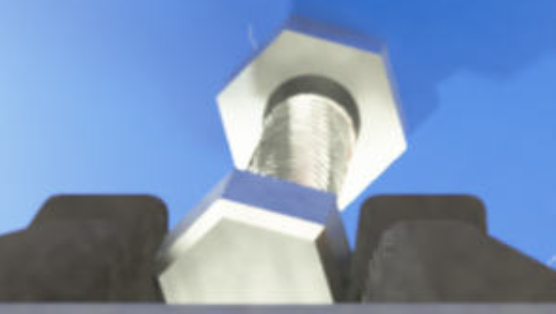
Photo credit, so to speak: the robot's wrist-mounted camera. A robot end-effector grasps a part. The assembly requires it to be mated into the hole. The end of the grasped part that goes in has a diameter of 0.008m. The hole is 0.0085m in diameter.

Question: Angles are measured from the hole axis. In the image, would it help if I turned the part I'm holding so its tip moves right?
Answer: No

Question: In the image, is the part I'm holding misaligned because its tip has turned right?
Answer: Yes

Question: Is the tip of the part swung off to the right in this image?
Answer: Yes.

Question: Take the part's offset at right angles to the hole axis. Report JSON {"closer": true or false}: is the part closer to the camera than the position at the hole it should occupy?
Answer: {"closer": false}

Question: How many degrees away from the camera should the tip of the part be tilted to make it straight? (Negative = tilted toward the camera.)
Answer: 3.9°
